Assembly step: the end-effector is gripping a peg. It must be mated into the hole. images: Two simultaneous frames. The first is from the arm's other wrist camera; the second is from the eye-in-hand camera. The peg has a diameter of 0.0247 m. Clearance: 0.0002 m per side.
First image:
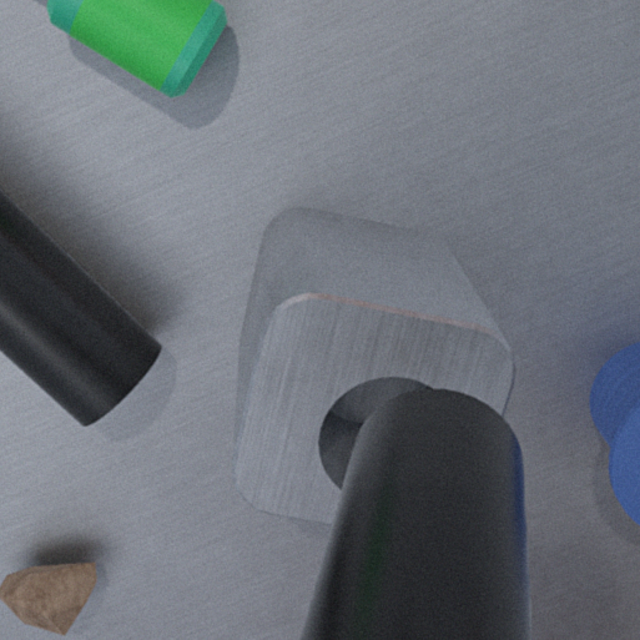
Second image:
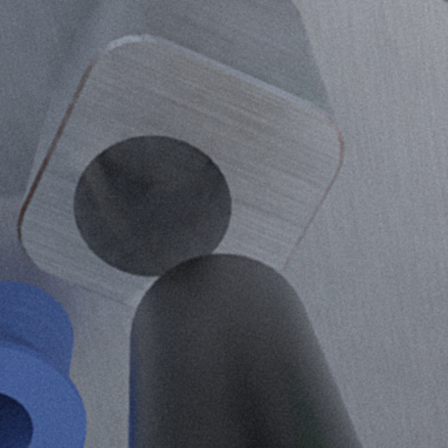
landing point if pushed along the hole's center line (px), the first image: (410, 386)
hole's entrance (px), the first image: (389, 442)
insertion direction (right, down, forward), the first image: [-0.04, -0.33, 0.94]
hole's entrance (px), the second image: (152, 207)
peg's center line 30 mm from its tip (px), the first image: (422, 589)
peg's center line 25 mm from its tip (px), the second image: (236, 426)
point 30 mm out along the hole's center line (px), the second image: (148, 314)
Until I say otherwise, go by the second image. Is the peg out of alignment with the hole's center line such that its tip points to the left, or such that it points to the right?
left
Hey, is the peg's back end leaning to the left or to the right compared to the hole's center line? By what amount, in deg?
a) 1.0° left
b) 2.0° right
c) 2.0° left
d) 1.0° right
b
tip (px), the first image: (436, 465)
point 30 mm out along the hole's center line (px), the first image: (413, 536)
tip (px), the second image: (220, 340)
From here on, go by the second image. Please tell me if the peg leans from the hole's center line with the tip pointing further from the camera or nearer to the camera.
further
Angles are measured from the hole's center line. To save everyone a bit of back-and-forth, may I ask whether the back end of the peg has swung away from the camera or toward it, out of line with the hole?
Toward
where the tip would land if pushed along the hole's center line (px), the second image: (213, 238)
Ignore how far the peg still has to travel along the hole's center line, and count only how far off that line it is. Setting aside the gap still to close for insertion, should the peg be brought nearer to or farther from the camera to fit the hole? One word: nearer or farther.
nearer
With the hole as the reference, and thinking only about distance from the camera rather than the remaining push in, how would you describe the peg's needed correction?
Closer to the camera
